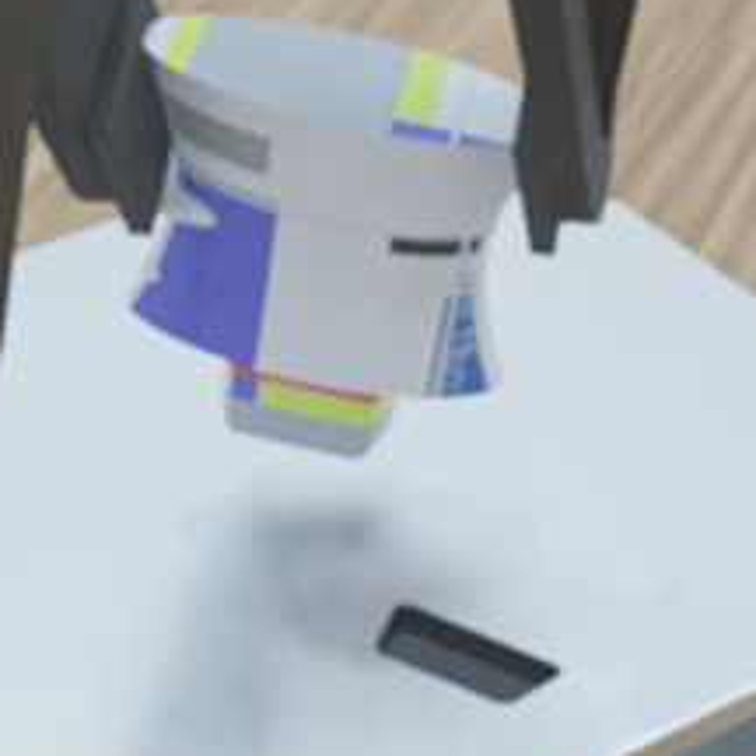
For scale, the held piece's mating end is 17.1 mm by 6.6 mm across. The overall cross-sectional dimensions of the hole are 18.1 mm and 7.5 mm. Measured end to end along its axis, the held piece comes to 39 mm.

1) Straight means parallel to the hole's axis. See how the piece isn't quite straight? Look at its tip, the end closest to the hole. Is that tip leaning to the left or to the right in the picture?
Left

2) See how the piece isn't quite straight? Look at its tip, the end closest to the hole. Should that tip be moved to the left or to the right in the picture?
Right

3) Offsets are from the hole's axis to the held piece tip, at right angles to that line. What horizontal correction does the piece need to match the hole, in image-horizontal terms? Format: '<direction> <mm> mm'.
right 14.2 mm

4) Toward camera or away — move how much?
27.8 mm toward the camera.

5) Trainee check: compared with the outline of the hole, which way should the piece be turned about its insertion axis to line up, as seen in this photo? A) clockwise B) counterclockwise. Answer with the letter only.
A

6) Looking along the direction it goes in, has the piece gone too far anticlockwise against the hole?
Yes

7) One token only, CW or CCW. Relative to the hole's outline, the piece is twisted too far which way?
CCW

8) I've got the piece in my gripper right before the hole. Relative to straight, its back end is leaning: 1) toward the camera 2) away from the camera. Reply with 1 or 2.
1
